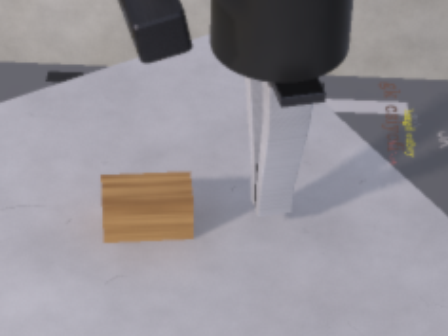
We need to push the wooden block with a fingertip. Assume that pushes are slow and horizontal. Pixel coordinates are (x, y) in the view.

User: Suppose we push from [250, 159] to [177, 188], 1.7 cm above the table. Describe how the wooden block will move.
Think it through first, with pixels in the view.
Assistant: In the view, it goes mostly left.
The center of mass is at [147, 207]. Projected to the push's height, it's at [147, 201].
The push's line passes through the center of mass.
Pushing left, through the center of mass, slides it with almost no turn.
Answer: It slides along with almost no turn.
